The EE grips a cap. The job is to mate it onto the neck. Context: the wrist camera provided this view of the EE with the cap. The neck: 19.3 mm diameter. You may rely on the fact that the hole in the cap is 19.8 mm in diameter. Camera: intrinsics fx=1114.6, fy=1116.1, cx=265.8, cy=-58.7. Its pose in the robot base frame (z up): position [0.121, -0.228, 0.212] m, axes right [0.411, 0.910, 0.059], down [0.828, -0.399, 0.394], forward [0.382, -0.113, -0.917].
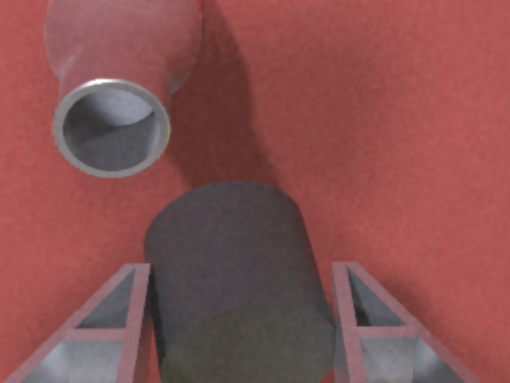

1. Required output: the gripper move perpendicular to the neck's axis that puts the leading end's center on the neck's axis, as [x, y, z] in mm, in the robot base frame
[-13.5, -13.6, 0.0]

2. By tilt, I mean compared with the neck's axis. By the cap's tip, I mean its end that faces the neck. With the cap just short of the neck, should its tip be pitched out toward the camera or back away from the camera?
Back away from the camera

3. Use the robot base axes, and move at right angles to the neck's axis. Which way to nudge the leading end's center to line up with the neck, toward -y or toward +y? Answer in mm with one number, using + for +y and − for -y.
-13.6

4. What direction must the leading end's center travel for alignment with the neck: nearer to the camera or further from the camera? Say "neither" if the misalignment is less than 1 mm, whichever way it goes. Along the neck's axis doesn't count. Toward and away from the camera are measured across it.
Nearer

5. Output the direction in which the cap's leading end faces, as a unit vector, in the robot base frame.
[-0.24, -0.04, -0.97]

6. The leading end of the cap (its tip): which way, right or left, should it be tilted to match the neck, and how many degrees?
Right, 9°

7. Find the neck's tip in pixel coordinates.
x=111, y=131

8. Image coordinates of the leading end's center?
x=224, y=236

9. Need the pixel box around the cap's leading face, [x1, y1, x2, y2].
[143, 178, 303, 290]

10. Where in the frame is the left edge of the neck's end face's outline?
x=52, y=129

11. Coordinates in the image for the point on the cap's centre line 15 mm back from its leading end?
x=241, y=319

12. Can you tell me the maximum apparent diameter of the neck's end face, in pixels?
118

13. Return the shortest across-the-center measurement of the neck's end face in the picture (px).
99

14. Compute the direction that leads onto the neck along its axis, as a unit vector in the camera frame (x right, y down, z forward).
[-0.06, -0.39, 0.92]

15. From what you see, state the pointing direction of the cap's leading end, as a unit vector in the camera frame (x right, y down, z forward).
[-0.19, -0.56, 0.81]

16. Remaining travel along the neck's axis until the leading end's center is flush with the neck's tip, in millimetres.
19.8 mm

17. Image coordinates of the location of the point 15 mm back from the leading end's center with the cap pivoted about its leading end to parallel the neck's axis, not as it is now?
x=226, y=305

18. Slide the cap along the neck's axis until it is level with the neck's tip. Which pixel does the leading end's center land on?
x=221, y=161
